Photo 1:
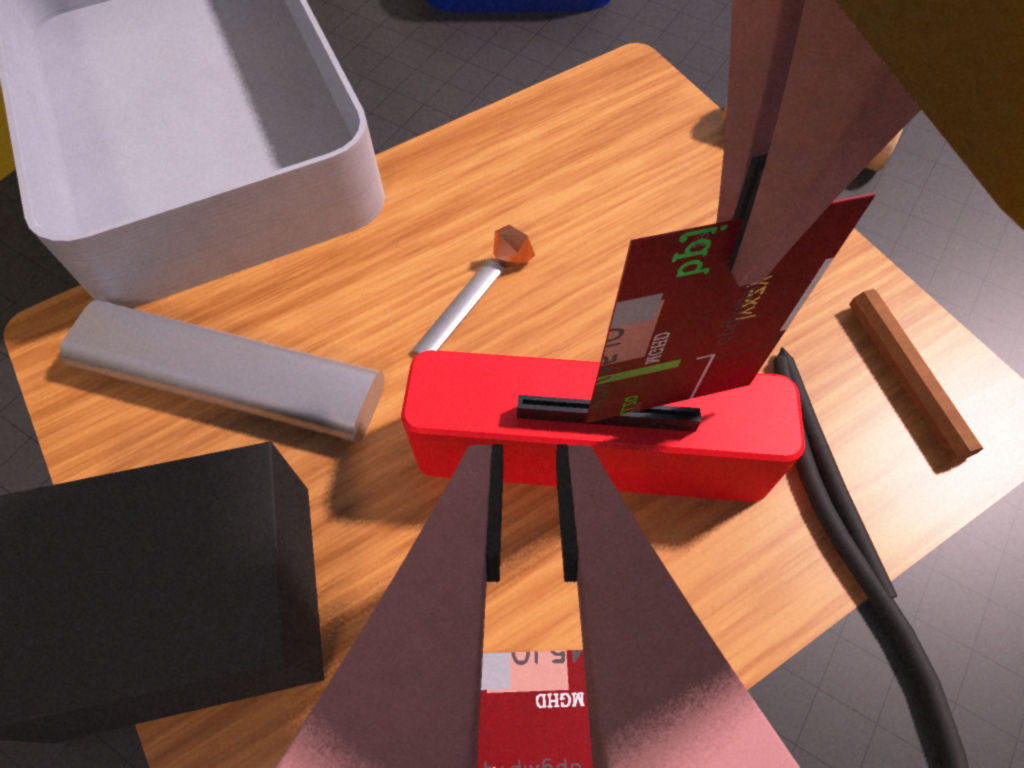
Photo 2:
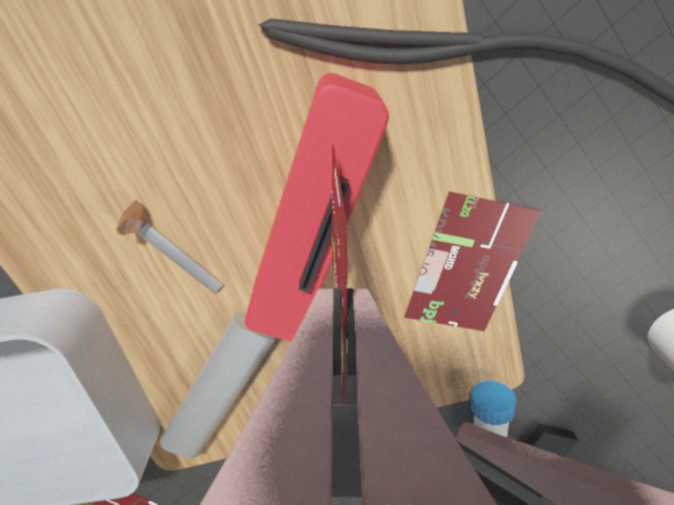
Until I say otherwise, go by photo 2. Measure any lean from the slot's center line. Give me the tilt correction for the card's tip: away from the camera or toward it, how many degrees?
Toward the camera, 2°
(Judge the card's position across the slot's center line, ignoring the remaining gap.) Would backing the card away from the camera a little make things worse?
No
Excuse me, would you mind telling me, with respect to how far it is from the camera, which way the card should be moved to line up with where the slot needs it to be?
Farther from the camera
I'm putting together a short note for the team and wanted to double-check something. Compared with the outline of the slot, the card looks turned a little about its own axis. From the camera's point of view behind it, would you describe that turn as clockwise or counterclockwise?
Counterclockwise
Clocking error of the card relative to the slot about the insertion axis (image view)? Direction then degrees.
CCW 20 deg
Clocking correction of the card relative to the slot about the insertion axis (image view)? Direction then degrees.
CW 20 deg
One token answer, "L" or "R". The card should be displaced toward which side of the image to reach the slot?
L
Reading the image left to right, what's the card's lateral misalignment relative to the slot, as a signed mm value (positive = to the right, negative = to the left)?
+5 mm
